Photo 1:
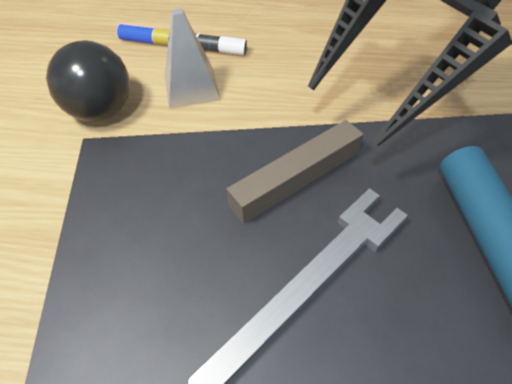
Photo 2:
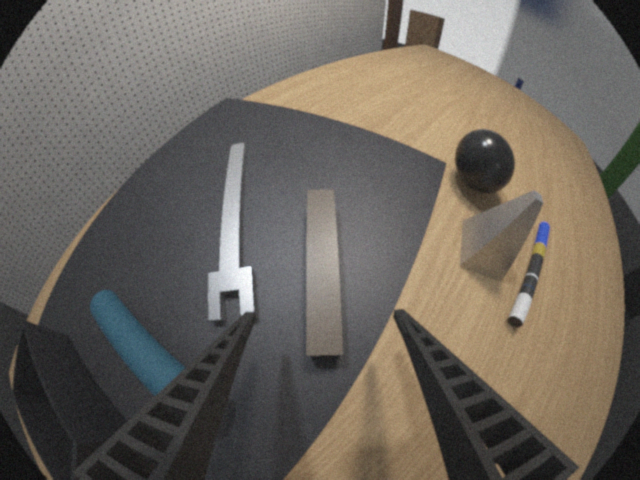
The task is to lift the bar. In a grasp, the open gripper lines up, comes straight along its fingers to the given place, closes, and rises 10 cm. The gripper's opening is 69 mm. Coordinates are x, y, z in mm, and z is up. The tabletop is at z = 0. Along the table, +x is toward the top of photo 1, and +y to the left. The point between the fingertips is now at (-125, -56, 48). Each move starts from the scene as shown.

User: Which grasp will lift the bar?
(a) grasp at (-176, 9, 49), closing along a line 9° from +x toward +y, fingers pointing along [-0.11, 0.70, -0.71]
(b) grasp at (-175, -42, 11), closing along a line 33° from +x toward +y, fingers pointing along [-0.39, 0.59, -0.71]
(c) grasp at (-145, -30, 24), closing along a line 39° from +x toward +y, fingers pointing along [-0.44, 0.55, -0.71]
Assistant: (c)
